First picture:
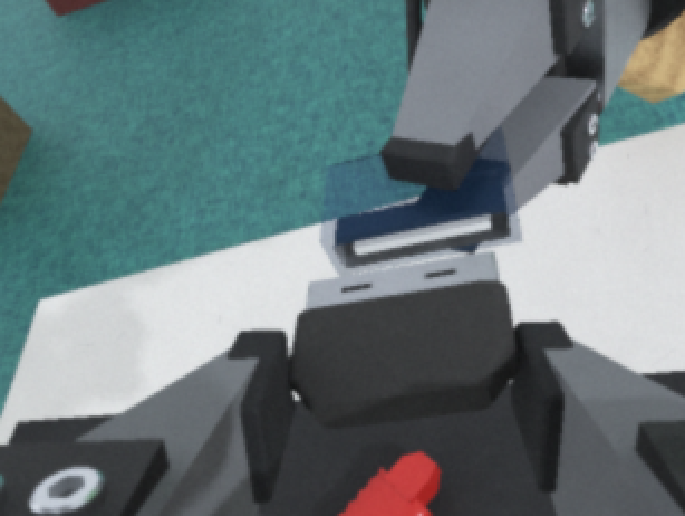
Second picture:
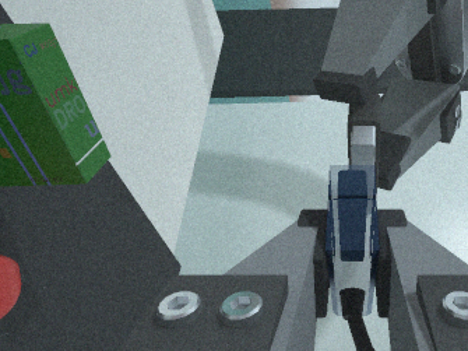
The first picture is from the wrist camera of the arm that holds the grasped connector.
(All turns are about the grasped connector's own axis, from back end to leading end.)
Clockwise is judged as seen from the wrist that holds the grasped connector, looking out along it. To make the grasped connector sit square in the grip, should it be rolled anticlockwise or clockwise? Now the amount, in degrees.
14° clockwise
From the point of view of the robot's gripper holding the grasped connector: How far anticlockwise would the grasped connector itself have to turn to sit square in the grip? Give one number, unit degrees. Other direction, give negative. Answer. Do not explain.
-14
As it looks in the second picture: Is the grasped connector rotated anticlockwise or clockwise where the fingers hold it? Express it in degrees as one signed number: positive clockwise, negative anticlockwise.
14
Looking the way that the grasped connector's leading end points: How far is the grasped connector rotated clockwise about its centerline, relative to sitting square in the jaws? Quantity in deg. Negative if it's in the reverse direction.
-14
